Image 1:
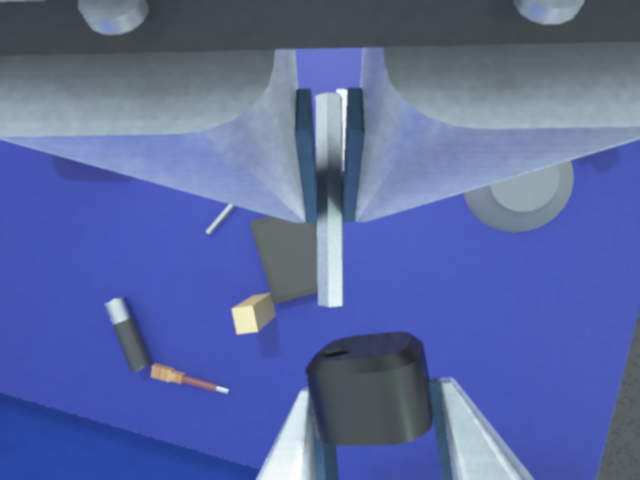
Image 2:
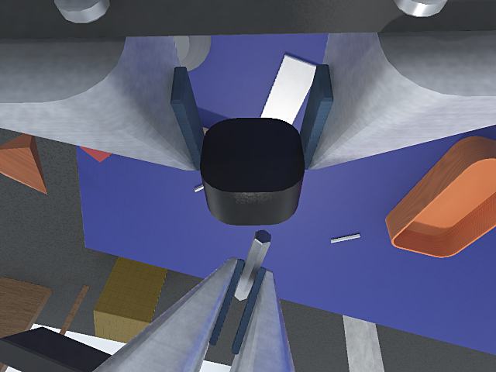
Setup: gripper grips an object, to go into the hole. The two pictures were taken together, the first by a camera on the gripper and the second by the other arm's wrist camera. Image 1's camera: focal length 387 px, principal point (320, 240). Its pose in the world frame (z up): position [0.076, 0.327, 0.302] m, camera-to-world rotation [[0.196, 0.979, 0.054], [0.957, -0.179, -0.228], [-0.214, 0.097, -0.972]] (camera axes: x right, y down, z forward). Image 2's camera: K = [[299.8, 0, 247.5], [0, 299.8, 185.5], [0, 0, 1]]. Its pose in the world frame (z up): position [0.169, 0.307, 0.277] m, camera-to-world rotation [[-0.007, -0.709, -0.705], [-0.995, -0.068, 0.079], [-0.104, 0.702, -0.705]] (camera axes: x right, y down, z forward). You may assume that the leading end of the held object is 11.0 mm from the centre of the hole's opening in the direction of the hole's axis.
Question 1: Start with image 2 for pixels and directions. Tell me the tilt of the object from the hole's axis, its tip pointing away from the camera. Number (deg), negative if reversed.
4

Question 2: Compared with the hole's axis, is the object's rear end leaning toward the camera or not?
yes

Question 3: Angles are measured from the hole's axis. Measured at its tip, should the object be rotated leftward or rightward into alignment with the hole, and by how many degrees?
Leftward, 11°

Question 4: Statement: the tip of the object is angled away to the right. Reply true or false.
true

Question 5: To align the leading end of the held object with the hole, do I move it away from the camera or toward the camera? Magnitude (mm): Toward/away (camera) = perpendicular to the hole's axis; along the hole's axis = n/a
away, 4.6 mm

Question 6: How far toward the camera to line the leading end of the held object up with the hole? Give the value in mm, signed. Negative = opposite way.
-4.6
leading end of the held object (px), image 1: (331, 305)
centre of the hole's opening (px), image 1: (335, 352)
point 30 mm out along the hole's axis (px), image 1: (312, 219)
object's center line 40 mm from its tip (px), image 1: (329, 110)
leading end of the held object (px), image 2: (263, 236)
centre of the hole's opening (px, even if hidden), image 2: (272, 203)
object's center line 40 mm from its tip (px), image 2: (241, 291)
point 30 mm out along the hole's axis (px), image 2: (268, 252)
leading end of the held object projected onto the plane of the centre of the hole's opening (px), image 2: (264, 216)
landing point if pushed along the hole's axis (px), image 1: (340, 357)
